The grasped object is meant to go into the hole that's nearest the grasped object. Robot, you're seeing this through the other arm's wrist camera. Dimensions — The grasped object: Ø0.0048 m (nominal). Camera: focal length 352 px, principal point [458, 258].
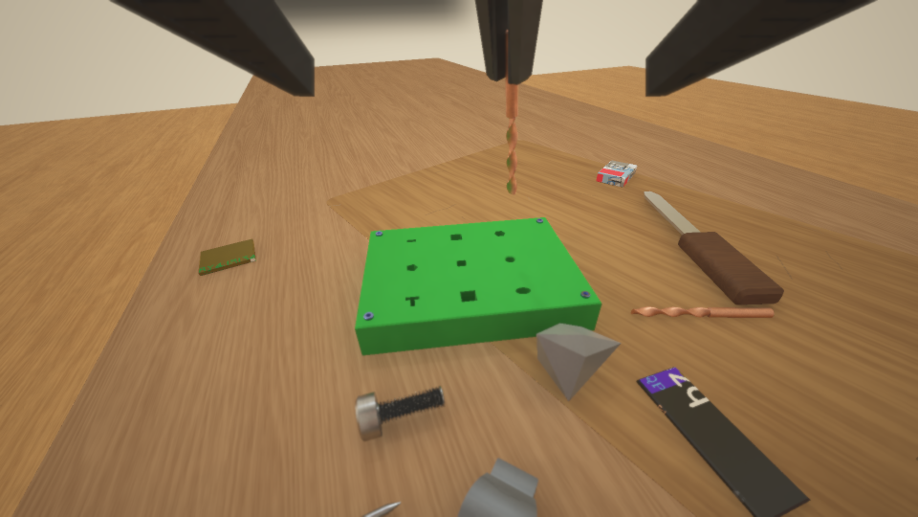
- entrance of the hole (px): [510, 258]
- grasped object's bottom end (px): [511, 192]
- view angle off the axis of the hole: 55°
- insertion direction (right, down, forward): [0.02, 0.81, 0.58]
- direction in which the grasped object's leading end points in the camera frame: [0.10, 0.71, 0.70]
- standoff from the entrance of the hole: 37 mm
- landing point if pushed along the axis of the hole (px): [507, 257]
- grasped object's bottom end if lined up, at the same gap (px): [515, 193]
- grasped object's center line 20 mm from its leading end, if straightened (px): [514, 149]
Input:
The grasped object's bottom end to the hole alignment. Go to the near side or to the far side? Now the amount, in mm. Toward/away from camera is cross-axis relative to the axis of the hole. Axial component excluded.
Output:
1 mm to the near side
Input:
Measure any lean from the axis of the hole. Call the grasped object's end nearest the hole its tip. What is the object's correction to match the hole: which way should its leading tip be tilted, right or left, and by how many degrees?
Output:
Left, 3 degrees
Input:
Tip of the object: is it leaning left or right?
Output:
Right.
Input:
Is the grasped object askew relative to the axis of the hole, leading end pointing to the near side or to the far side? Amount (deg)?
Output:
9° to the far side
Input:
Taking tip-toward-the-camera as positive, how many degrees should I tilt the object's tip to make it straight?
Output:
9 degrees
